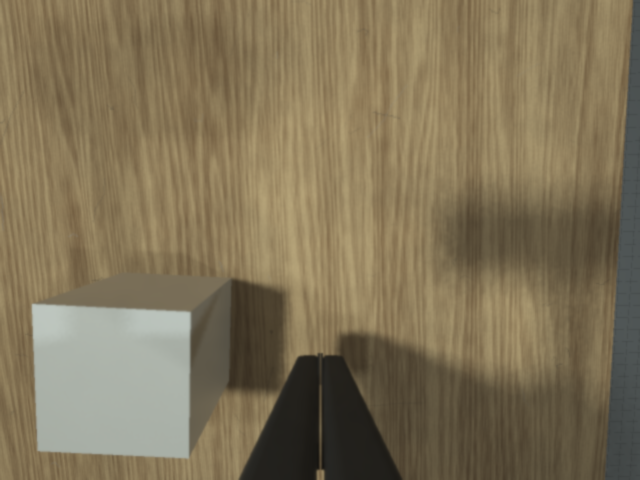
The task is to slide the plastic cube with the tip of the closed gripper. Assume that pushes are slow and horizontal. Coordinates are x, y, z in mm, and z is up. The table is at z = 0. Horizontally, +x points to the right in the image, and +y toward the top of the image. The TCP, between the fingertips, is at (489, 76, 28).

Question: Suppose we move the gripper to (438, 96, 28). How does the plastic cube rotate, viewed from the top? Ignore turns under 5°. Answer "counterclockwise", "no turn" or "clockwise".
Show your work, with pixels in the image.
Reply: The push goes from (320, 364) to (173, 311).
In the image, it goes mostly left.
The center of mass is at (150, 350). Projected to the push's height, it's at (144, 355).
The push's line passes above the center of mass.
Pushing left, above the center of mass, turns it counterclockwise.
Answer: counterclockwise
